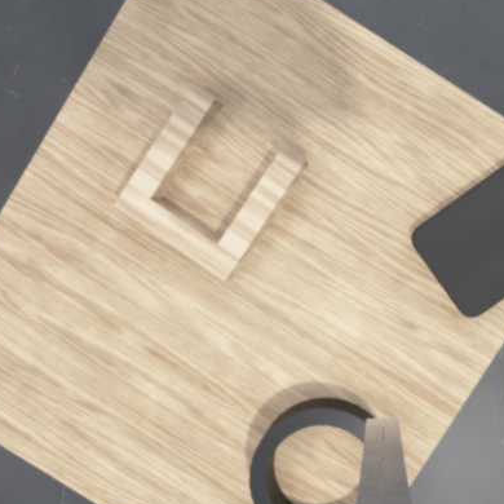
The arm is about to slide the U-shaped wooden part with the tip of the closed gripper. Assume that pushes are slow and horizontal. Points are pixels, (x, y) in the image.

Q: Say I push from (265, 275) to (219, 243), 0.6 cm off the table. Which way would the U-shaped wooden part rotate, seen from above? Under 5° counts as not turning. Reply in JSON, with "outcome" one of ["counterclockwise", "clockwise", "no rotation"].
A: {"outcome": "clockwise"}

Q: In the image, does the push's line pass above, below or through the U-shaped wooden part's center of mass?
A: Below it

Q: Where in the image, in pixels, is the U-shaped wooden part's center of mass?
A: (206, 195)

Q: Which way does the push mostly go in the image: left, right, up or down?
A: left
